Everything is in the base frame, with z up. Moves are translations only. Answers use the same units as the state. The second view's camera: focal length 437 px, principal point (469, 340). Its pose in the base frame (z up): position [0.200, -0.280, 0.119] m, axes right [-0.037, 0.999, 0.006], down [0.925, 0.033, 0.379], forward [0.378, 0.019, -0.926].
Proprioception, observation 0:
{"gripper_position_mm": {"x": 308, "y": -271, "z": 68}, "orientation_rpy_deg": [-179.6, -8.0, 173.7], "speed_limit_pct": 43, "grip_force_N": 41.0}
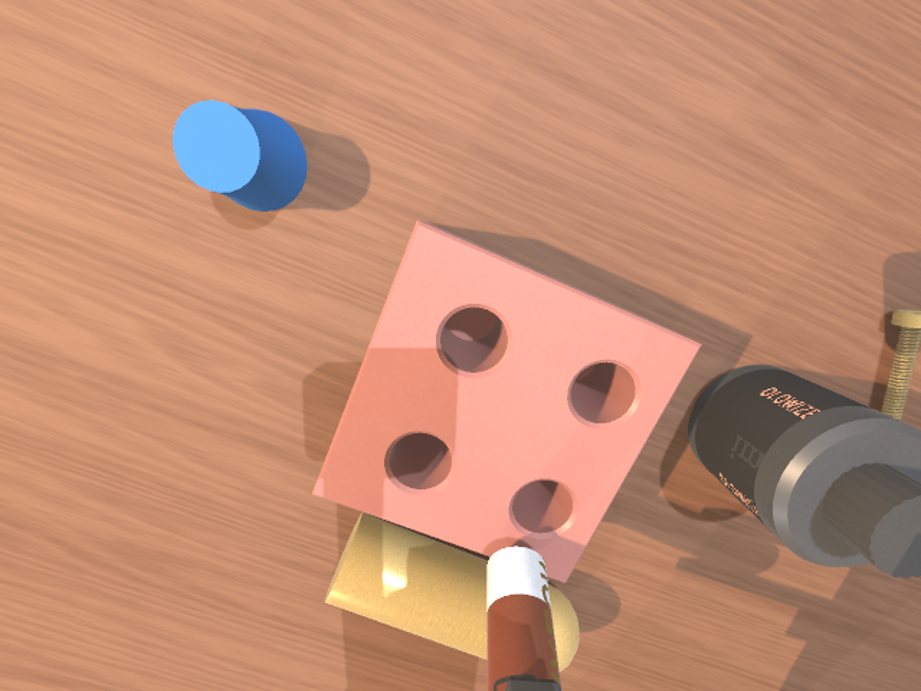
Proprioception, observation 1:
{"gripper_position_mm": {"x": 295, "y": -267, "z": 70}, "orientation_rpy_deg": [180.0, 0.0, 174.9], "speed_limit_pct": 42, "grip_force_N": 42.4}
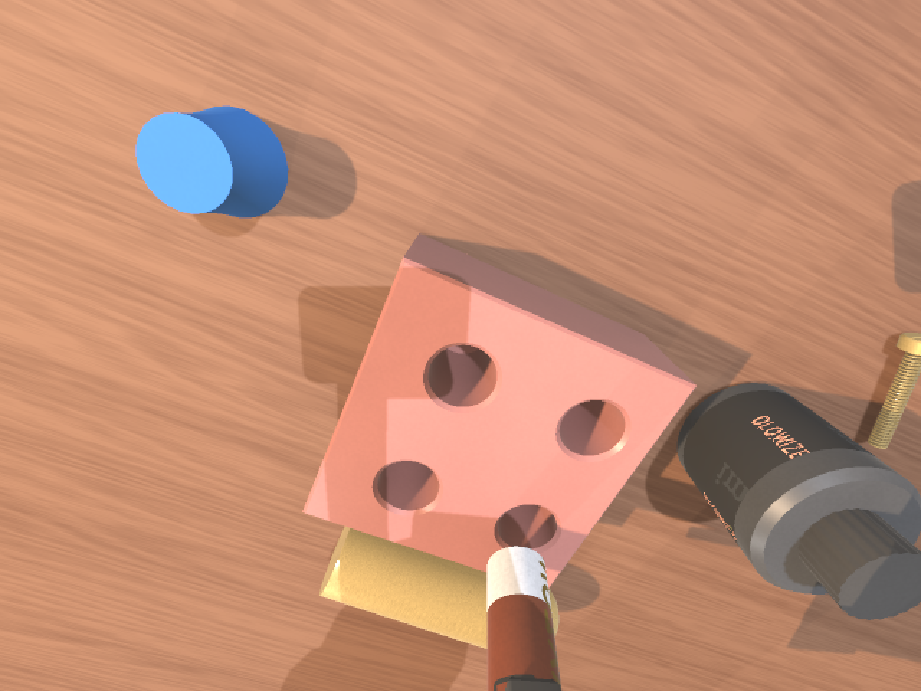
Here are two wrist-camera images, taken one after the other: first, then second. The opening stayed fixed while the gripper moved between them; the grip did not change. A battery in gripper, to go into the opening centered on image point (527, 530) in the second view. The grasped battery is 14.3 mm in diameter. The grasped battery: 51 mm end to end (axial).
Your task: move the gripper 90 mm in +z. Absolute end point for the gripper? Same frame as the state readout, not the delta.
{"x": 295, "y": -267, "z": 160}
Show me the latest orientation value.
[180.0, 0.0, 174.9]
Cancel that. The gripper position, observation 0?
{"x": 308, "y": -271, "z": 68}
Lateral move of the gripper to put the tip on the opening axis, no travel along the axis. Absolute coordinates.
{"x": 291, "y": -263, "z": 70}
